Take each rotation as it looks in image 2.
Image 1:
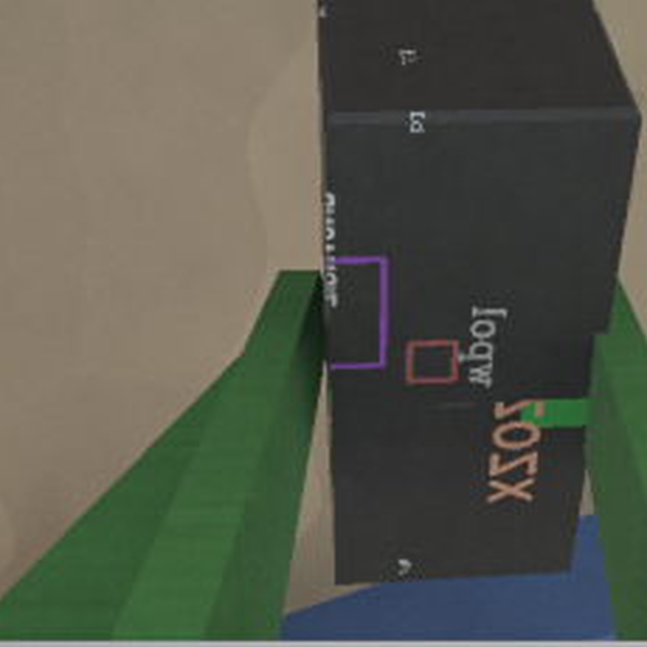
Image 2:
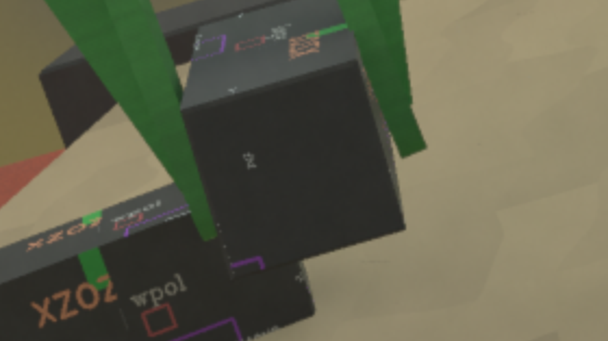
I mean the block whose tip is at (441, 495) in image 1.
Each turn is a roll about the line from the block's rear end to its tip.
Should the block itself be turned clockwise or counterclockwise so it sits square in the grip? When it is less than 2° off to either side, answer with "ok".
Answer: Counterclockwise
